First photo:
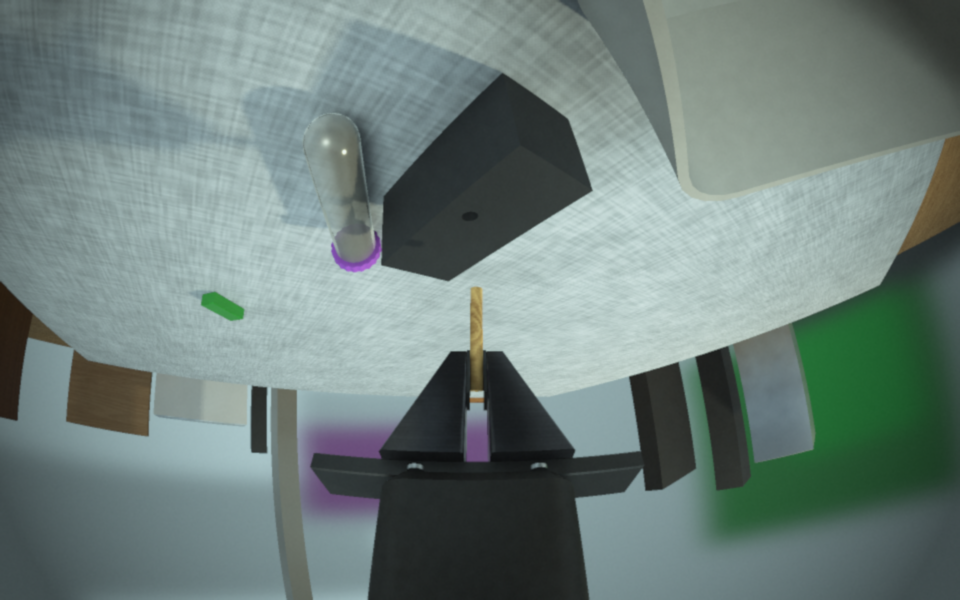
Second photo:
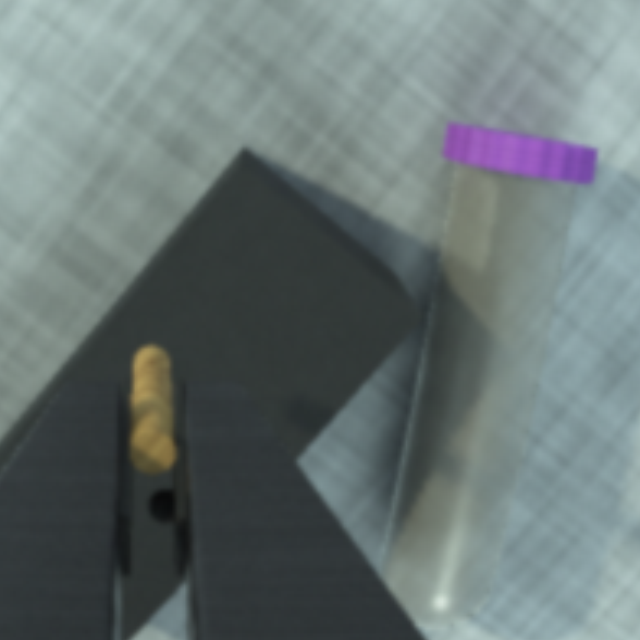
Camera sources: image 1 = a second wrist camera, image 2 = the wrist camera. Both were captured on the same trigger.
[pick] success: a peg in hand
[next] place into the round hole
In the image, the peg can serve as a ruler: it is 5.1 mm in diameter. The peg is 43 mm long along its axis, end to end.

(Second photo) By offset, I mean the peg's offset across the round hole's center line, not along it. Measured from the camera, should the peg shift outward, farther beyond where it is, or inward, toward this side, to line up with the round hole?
Outward
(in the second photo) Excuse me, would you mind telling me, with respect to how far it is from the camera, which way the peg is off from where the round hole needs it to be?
Too near the camera
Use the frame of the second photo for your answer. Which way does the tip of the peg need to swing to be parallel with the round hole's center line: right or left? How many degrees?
5° right
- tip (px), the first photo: (476, 288)
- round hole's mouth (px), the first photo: (469, 216)
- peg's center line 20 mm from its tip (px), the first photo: (476, 334)
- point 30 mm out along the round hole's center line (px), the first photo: (477, 289)
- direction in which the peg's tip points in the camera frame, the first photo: [-0.01, -0.93, 0.36]
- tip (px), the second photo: (152, 363)
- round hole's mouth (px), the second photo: (166, 506)
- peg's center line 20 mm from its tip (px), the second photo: (152, 399)
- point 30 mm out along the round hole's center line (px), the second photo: (150, 579)
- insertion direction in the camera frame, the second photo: [0.08, -0.12, 0.99]
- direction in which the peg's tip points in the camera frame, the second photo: [-0.01, -0.11, 0.99]
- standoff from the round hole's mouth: 17.3 mm
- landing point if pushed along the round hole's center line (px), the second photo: (161, 337)
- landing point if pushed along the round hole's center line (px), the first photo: (472, 253)
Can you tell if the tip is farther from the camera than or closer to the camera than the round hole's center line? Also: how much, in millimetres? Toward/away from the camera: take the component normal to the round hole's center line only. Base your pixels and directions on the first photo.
28.6 mm farther
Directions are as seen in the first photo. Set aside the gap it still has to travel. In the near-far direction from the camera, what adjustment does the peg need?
Move it nearer the camera.
